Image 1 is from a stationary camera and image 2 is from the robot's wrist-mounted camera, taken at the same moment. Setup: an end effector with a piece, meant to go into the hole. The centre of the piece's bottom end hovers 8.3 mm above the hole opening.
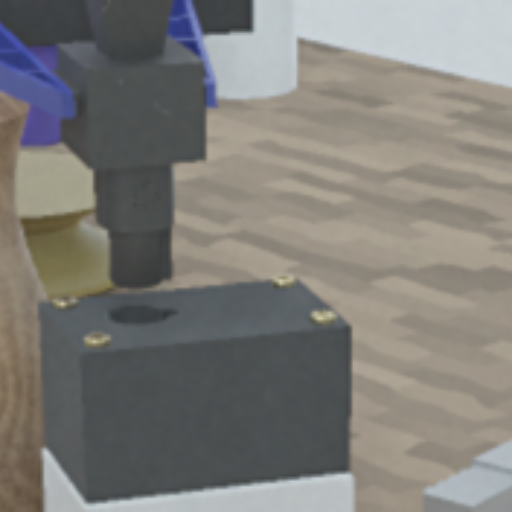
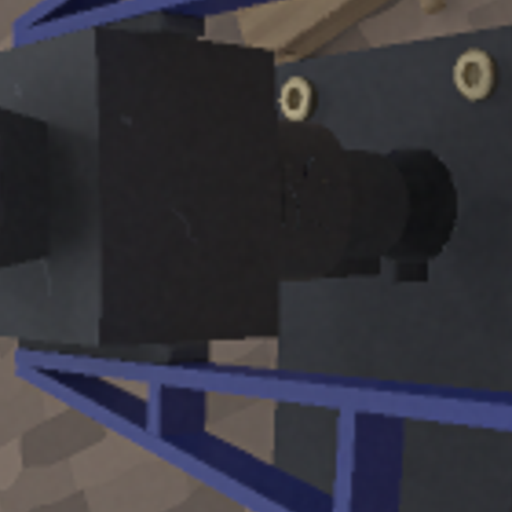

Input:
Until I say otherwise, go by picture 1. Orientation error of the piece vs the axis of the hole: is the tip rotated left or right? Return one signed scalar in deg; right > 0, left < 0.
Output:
0.0
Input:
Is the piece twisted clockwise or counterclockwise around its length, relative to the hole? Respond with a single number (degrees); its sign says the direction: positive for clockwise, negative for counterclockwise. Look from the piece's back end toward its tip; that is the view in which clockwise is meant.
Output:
0.0
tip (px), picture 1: [136, 281]
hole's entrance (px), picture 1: [137, 314]
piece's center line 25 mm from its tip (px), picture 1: [133, 179]
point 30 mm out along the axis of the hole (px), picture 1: [134, 193]
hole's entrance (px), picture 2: [410, 206]
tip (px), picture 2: [370, 205]
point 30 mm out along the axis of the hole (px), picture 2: [251, 200]
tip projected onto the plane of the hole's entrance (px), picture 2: [410, 206]
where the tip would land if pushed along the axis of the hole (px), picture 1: [137, 314]
